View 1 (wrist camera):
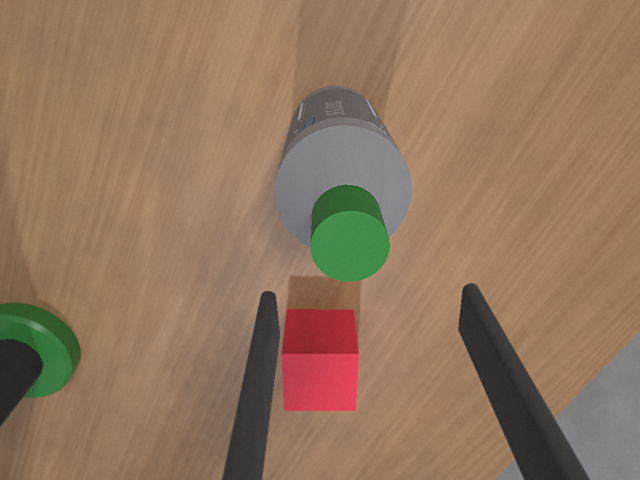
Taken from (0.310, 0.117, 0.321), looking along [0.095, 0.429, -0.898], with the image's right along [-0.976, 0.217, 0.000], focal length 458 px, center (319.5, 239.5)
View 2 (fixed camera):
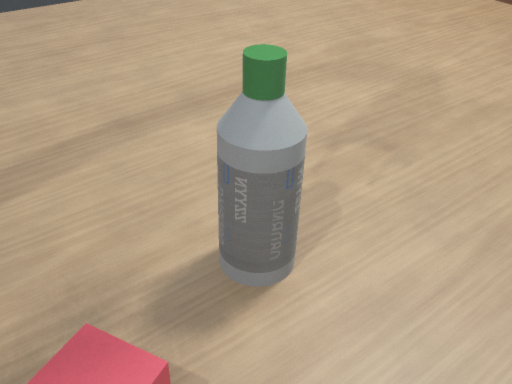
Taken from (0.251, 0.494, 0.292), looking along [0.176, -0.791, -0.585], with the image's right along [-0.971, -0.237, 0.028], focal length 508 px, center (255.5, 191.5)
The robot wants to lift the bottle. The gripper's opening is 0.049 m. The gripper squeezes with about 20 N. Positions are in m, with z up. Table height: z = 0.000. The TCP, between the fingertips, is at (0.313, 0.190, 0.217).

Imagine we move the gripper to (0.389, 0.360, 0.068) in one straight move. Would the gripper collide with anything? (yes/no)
no
